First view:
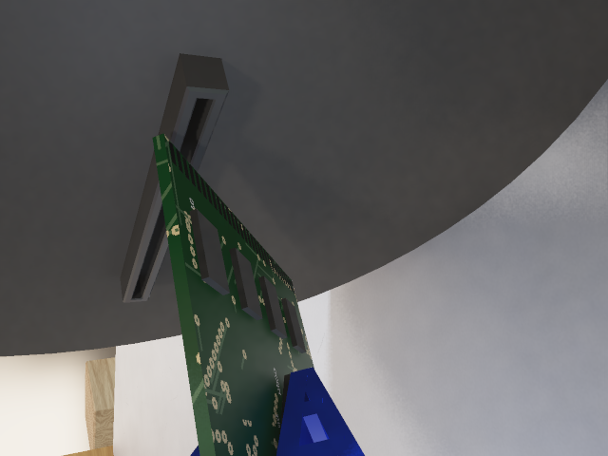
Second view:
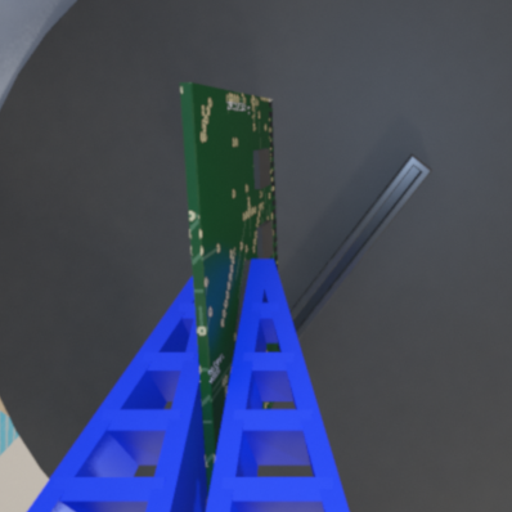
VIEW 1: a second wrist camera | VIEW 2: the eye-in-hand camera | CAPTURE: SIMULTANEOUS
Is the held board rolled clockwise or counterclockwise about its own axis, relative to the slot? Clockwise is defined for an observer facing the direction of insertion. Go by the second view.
Counterclockwise

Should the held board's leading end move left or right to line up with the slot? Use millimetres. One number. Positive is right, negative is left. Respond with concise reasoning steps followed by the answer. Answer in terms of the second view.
Leading end at (273, 249), slot at (328, 283)
Gap along the axis ≈ 1.4 mm
Pushed straight in, it lands at (275, 248)
Its miss has a component of 52.2 px left
Scale that way ≈ 4.48 px/mm
Offset = 52.2 / 4.48 = 11.7 mm
So: 11.7

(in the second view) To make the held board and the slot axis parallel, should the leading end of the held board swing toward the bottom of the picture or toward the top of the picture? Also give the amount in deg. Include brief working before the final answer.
Leading end at (273, 249)
50 mm back along its center line: (207, 316)
If it were straight, that would be at (205, 313)
The difference has a component of 3.6 px toward the bottom of the picture
At about 6.82 px/mm, that's 3.6 / 6.82 = 0.5 mm
Its back end leans asin(0.5 / 50) = 1° that way, so its leading end points toward the top of the picture
So: Down, 1°

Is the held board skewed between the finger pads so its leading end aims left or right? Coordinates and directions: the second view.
Right

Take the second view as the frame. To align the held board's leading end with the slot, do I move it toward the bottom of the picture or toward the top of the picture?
Down
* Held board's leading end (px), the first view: (241, 228)
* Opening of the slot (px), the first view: (162, 226)
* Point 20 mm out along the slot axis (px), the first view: (179, 335)
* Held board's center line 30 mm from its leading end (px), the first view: (277, 391)
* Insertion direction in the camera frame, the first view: [-0.25, -0.86, 0.44]
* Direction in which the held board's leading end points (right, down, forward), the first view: [-0.24, -0.86, 0.45]
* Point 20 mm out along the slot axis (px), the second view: (316, 307)
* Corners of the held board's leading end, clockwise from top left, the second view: (264, 104), (272, 104), (282, 379), (275, 379)
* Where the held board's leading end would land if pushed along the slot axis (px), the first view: (240, 221)
